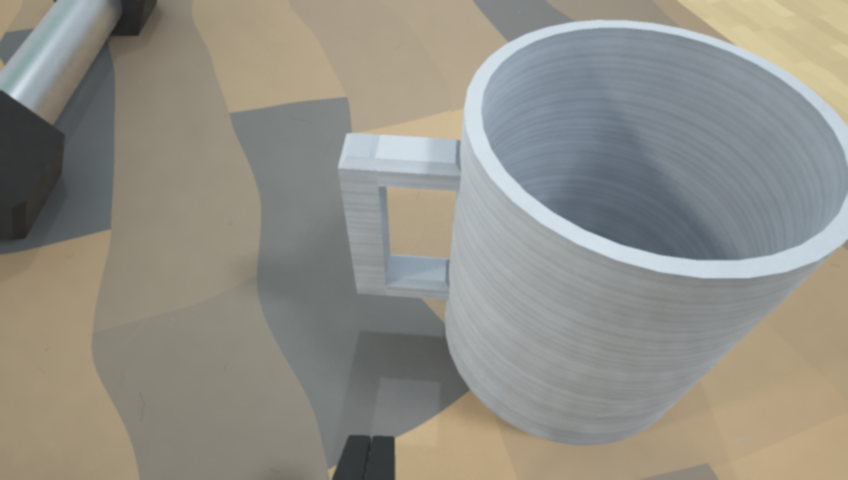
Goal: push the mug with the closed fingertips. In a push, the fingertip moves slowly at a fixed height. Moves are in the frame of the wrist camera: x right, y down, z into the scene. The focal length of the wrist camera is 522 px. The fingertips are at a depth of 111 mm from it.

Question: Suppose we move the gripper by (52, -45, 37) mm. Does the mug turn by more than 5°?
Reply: No

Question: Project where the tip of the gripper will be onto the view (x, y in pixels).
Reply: (567, 252)
